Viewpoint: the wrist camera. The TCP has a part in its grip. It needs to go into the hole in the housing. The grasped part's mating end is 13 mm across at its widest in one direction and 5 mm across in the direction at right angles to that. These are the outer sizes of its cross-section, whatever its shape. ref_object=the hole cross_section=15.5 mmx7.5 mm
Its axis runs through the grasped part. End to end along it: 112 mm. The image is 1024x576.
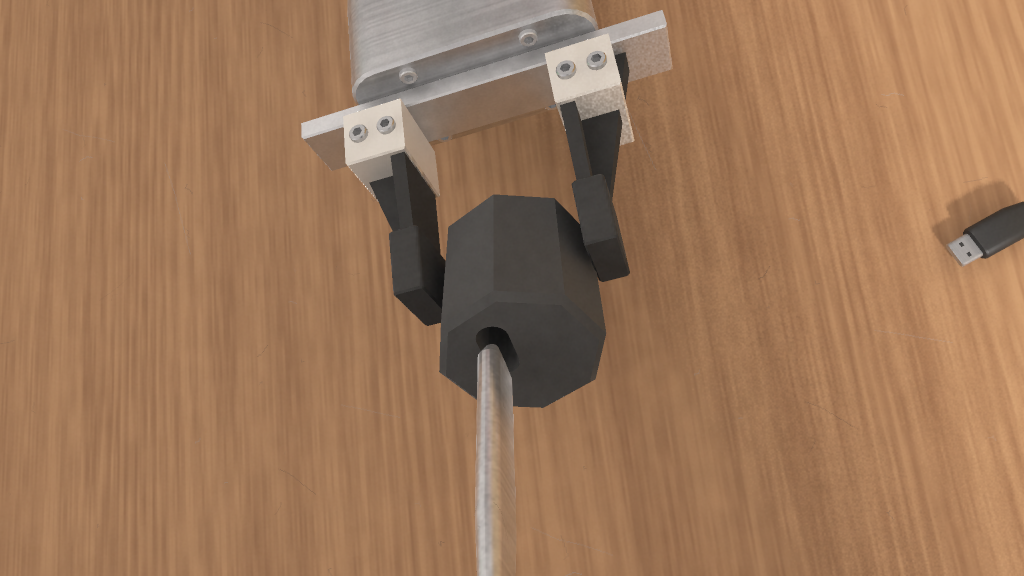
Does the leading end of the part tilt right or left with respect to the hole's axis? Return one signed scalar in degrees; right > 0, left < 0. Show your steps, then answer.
Leading end at (495, 356)
50 mm back along its center line: (496, 563)
If it were straight, that would be at (495, 563)
The difference has a component of 0.7 px right
At about 5.76 px/mm, that's 0.7 / 5.76 = 0.1 mm
Its rear end leans asin(0.1 / 50) = 0° that way
Answer: 0
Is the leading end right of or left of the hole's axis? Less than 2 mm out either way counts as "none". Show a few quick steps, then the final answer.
Leading end at (495, 356), hole at (498, 350)
Gap along the axis ≈ 2.5 mm
Pushed straight in, it lands at (495, 347)
Its miss has a component of 2.8 px left
Scale that way ≈ 4.42 px/mm
Offset = 2.8 / 4.42 = 0.6 mm
Answer: none
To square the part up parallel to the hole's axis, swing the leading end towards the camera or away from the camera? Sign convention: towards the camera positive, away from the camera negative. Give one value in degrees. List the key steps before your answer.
Leading end at (495, 356)
50 mm back along its center line: (496, 563)
If it were straight, that would be at (495, 563)
The difference has a component of 0.2 px towards the camera
At about 2.98 px/mm, that's 0.2 / 2.98 = 0.1 mm
Its rear end leans asin(0.1 / 50) = 0° that way
Answer: 0
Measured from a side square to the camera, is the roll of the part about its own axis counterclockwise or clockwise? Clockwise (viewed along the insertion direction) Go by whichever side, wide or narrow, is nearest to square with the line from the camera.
counterclockwise
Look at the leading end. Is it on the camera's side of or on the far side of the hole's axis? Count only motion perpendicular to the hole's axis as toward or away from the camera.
camera's side
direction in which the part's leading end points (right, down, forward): [-0.02, -0.66, 0.76]
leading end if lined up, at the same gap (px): (498, 358)
